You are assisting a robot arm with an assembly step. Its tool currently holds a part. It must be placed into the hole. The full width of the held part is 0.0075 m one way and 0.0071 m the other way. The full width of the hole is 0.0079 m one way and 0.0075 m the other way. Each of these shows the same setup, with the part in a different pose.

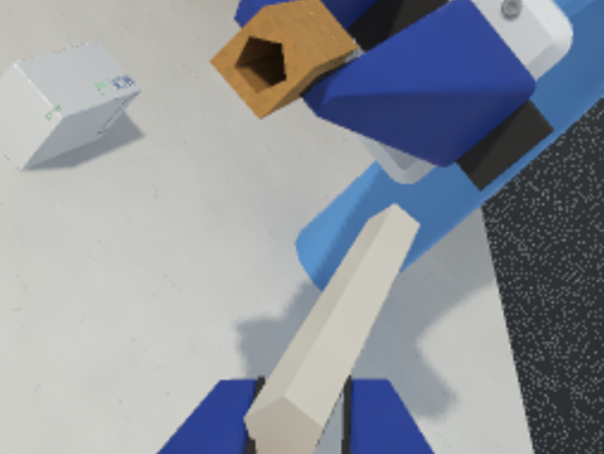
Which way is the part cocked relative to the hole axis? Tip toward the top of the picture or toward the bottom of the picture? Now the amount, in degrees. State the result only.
3 deg up

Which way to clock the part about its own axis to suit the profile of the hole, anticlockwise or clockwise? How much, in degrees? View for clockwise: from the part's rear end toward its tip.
27 deg anticlockwise

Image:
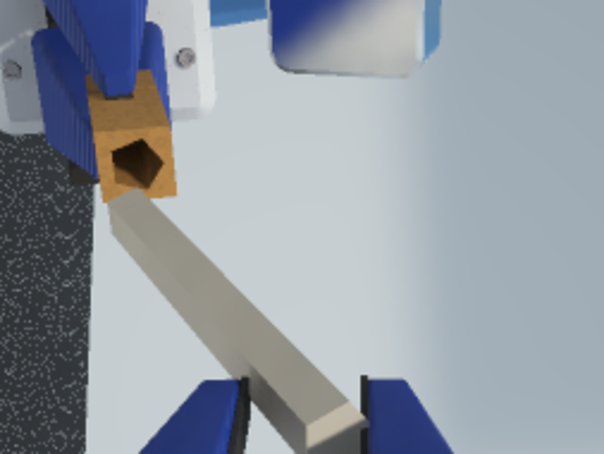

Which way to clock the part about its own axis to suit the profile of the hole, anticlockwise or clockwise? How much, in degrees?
0 deg

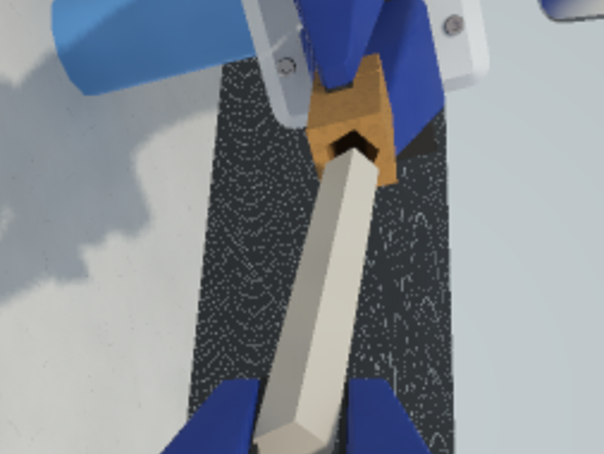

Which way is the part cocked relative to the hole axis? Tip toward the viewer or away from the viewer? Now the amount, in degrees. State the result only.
3 deg toward

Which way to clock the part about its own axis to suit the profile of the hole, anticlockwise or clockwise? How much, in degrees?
1 deg anticlockwise

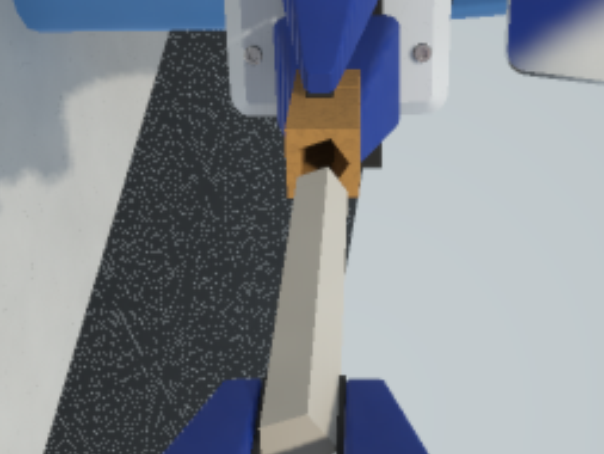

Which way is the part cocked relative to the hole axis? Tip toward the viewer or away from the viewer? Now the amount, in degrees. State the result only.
0 deg

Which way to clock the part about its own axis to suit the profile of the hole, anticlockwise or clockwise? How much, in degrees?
0 deg

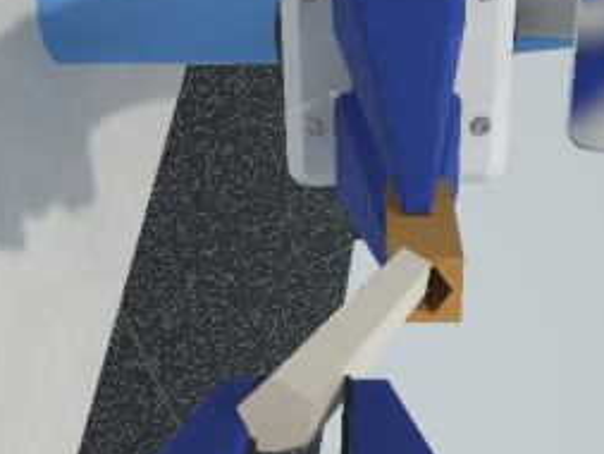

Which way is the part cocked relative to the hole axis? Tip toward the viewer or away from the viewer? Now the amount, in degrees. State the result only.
14 deg away

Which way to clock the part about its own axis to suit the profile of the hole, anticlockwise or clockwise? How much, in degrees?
27 deg clockwise
